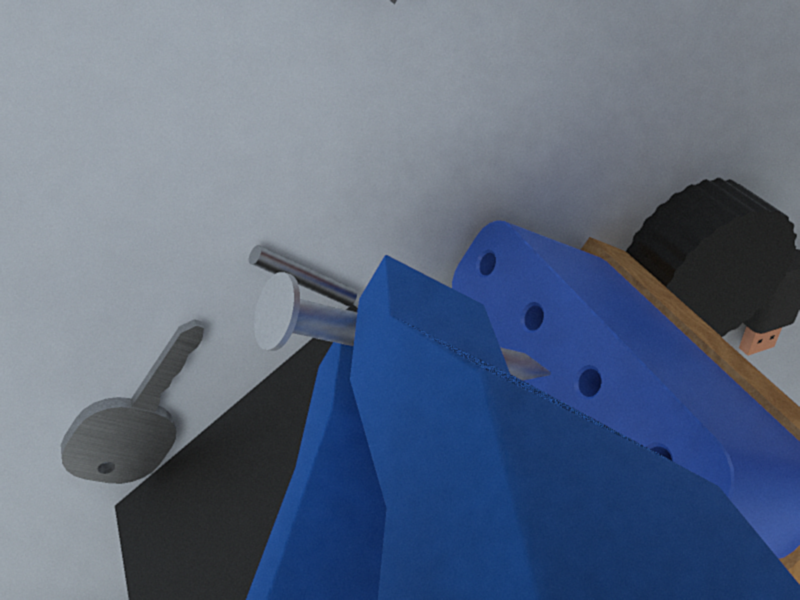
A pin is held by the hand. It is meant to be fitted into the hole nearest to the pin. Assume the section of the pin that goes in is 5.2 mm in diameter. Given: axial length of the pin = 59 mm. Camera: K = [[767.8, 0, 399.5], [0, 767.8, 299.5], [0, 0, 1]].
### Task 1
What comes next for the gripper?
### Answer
It's lined up and straight, so guide it straight in.
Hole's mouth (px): [587, 382]
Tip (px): [549, 373]
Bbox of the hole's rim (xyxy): [576, 368, 599, 396]
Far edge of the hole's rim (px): [576, 379]
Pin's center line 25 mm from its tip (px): [450, 350]
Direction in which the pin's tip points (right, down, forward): [0.78, 0.21, 0.58]
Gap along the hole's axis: 11.2 mm
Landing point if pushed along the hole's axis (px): [587, 382]
